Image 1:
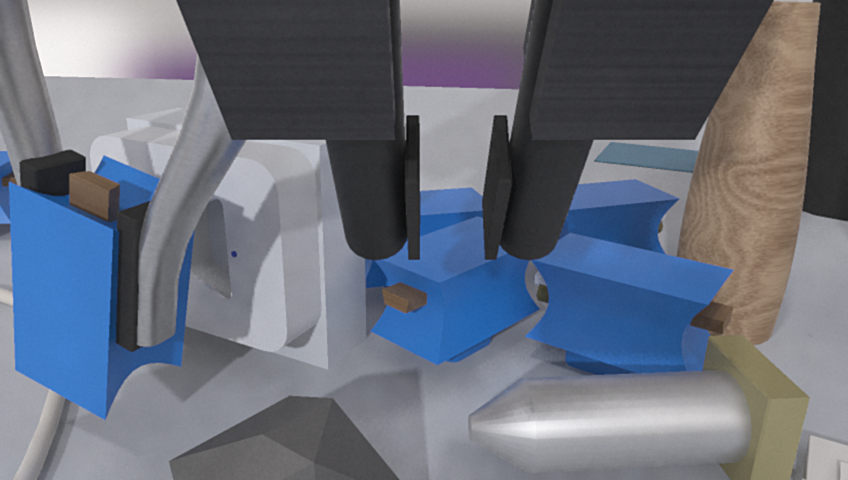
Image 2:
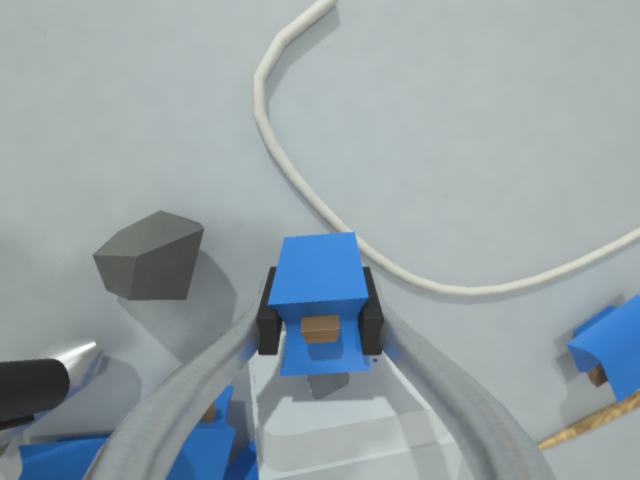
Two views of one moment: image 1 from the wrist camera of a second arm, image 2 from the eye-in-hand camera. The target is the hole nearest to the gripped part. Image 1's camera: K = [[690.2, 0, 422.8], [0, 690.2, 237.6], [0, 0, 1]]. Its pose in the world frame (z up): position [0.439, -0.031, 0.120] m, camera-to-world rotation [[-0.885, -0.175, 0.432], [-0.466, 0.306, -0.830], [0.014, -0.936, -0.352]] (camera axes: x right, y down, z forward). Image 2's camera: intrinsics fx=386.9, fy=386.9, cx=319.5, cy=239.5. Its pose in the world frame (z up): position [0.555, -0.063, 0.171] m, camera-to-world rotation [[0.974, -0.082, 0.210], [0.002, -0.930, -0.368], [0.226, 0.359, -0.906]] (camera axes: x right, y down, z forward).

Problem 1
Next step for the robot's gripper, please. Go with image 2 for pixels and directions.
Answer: Tilt the gripped part's back end 5° right, pivoting on its leading end. Twist it 14° counterclockwise, as seen from its back end. Move the gripped part 1 mm left and 3 mm farther from the camera. Then push it straight in.
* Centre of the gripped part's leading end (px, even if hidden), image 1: (169, 252)
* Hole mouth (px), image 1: (205, 246)
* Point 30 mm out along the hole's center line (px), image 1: (124, 282)
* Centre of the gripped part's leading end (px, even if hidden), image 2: (327, 345)
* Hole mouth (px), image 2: (325, 368)
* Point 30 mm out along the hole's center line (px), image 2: (325, 307)
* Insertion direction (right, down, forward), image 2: [0.00, 0.93, 0.37]
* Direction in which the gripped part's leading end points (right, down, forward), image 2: [0.09, 0.92, 0.38]
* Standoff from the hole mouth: 14 mm
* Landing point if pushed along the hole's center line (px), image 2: (326, 373)
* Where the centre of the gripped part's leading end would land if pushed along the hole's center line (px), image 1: (204, 238)
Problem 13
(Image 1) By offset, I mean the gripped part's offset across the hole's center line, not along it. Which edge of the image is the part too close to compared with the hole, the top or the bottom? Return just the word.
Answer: top
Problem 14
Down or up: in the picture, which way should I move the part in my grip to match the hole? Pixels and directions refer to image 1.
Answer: down
